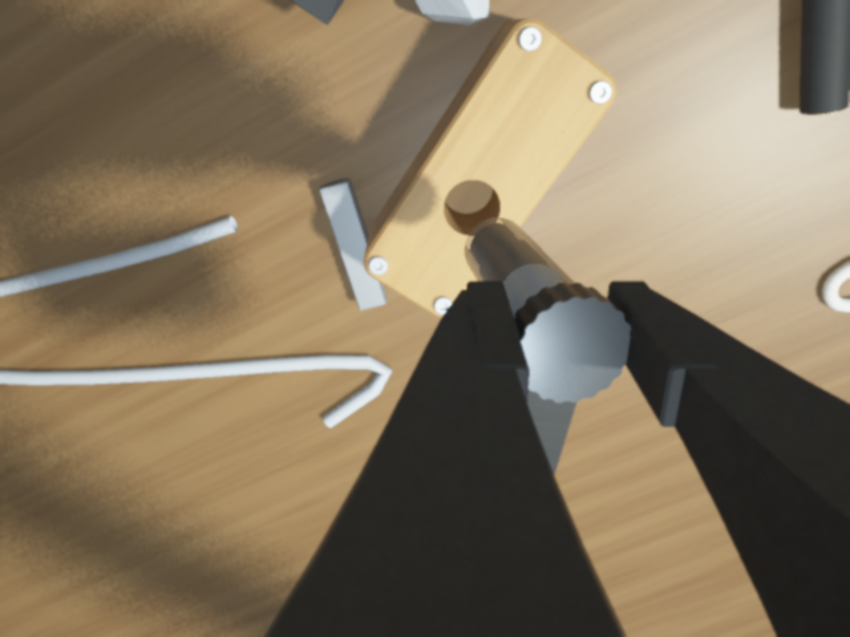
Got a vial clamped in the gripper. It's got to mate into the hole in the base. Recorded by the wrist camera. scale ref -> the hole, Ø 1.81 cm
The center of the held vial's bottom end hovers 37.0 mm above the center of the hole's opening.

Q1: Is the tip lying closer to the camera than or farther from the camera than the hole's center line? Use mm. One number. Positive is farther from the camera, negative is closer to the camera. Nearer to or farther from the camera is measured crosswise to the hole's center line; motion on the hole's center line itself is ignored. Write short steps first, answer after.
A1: Tip at [494, 247], hole at [472, 208]
Gap along the axis ≈ 37.0 mm
Pushed straight in, it lands at [483, 210]
Its miss has a component of 5.4 px farther from the camera
Scale that way ≈ 3.11 px/mm
Offset = 5.4 / 3.11 = 1.7 mm
Answer: 1.7
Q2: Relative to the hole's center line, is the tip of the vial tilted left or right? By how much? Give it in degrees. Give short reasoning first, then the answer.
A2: Tip at [494, 247]
50 mm back along its center line: [555, 326]
If it were straight, that would be at [520, 330]
The difference has a component of 35.2 px right
At about 5.28 px/mm, that's 35.2 / 5.28 = 6.7 mm
Its back end leans asin(6.7 / 50) = 8° that way, so its tip points left
Answer: left, 8°
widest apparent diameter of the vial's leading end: 58 px
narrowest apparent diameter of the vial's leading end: 53 px
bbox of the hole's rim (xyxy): [443, 179, 500, 235]
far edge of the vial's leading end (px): [501, 273]
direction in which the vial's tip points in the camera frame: [-0.14, -0.41, 0.90]
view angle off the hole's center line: 15°
